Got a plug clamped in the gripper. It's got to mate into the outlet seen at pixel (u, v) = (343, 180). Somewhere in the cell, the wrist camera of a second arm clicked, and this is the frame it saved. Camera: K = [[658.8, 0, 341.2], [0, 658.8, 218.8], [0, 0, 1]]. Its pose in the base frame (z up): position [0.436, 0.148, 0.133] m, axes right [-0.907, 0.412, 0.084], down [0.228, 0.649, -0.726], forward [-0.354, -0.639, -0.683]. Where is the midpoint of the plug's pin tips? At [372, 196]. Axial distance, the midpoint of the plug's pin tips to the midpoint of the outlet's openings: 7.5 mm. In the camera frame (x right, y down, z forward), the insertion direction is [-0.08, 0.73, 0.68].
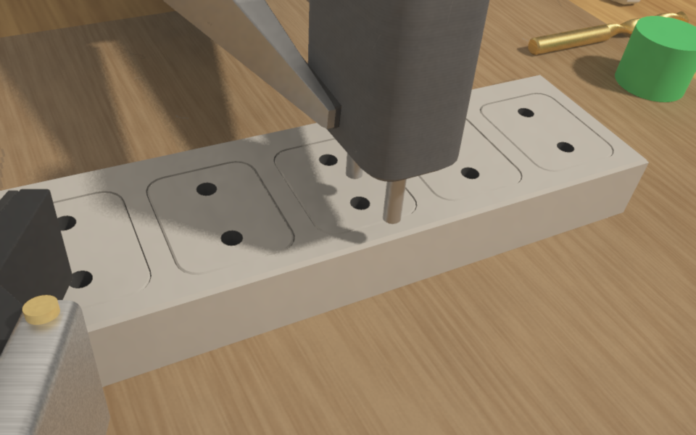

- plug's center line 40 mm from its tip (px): [388, 41]
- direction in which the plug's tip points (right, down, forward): [-0.05, 0.77, 0.64]
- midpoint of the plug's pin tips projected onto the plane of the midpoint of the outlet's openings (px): [368, 218]
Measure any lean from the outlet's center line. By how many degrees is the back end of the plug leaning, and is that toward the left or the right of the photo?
2°, toward the left.
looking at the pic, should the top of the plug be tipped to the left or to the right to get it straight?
right
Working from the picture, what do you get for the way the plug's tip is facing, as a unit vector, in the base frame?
[0.00, 0.07, -1.00]
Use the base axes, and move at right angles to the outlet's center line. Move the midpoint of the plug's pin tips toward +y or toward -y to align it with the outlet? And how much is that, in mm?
-y, 16 mm
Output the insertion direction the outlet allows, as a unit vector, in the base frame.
[0.00, 0.00, -1.00]
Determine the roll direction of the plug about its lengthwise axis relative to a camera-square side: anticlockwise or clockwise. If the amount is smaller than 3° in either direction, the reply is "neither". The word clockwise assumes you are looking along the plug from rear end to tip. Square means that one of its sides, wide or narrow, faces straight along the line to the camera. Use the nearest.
anticlockwise
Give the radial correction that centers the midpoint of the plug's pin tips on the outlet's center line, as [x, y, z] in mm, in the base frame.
[-0.2, -15.6, 0.0]
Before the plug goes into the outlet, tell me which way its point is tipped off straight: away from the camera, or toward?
Toward
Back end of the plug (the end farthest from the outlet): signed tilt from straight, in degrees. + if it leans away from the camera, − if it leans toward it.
3°
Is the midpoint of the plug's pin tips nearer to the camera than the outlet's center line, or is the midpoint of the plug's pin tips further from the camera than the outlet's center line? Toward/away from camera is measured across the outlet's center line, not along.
nearer
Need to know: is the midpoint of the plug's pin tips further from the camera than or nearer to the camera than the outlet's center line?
nearer
